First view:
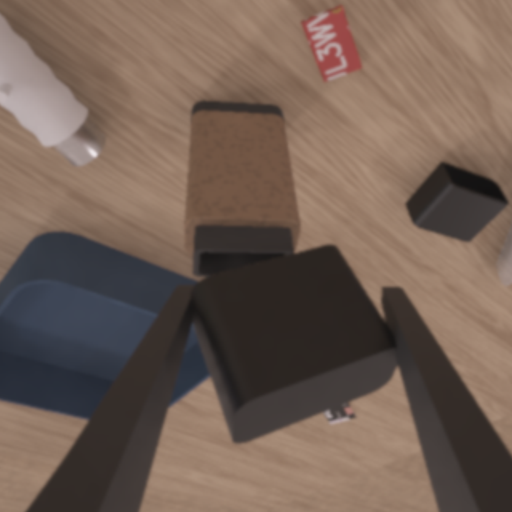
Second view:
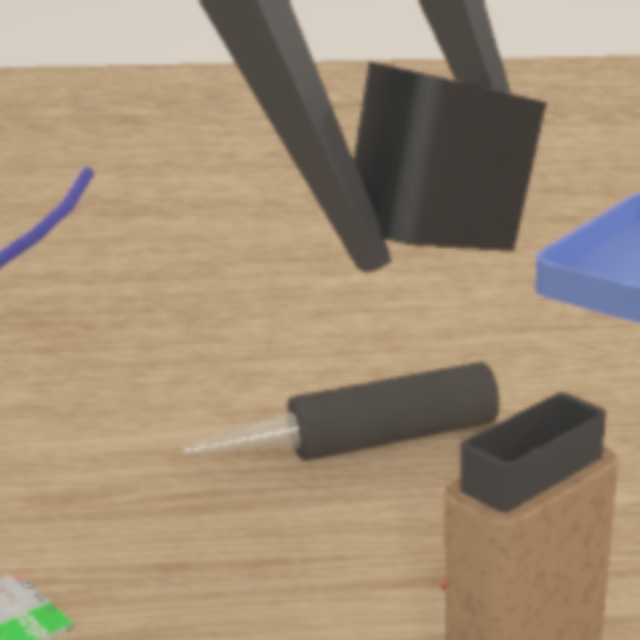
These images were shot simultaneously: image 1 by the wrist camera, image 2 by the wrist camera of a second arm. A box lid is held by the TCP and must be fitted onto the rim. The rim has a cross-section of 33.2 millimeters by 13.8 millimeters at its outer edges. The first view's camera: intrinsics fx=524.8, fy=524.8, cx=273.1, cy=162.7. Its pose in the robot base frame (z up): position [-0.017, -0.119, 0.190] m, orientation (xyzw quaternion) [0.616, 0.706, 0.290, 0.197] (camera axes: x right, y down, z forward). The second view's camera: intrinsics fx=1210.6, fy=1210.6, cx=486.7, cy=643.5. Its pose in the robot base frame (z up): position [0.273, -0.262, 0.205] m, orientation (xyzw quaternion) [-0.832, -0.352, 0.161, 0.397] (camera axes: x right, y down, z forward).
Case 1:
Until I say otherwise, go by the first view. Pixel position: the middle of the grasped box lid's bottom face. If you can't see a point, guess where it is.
(266, 283)
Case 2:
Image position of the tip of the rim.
(243, 264)
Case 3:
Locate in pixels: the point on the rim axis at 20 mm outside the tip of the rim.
(245, 316)
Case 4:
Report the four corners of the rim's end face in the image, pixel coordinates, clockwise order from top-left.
(193, 249), (295, 251), (289, 277), (192, 276)
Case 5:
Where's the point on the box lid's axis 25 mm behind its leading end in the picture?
(310, 374)
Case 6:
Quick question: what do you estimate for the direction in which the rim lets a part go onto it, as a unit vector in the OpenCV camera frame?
[-0.08, -0.65, 0.75]
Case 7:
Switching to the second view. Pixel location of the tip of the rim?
(535, 427)
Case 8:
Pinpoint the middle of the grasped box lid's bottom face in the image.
(431, 237)
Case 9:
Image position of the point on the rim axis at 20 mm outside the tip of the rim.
(538, 338)
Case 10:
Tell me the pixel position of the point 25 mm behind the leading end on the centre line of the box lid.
(456, 108)
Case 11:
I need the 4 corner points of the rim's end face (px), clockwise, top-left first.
(455, 444), (561, 390), (610, 411), (505, 469)
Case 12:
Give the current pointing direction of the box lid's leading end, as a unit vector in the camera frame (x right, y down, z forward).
[-0.21, 0.88, 0.42]
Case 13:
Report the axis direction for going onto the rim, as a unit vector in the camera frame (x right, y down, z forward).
[-0.01, 0.77, 0.63]
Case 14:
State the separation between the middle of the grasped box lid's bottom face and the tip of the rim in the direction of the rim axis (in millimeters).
31.3 mm
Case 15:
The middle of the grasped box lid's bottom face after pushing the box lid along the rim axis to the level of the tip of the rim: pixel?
(434, 375)
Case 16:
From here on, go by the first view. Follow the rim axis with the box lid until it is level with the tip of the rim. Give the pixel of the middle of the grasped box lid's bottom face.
(259, 195)
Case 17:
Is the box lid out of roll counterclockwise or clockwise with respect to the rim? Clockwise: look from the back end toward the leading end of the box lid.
Counterclockwise
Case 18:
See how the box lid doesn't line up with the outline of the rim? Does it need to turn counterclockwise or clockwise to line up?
clockwise
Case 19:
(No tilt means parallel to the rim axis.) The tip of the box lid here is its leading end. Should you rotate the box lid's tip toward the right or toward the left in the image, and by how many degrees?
Toward the right, 18°
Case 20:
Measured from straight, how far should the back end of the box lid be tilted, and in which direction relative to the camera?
2°, toward the camera
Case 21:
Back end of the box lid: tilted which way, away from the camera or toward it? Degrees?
Away from the camera, 2°
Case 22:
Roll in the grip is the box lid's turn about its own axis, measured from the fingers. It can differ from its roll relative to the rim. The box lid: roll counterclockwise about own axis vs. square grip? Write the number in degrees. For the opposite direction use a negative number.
-7
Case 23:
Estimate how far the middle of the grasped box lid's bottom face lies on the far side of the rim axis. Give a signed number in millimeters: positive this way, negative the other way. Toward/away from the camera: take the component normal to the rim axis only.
-31.2
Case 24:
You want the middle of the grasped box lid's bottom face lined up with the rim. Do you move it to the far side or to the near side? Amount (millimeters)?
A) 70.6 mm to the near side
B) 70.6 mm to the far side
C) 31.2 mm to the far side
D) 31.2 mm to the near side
C
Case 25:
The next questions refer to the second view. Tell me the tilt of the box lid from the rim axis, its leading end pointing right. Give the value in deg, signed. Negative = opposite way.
-12
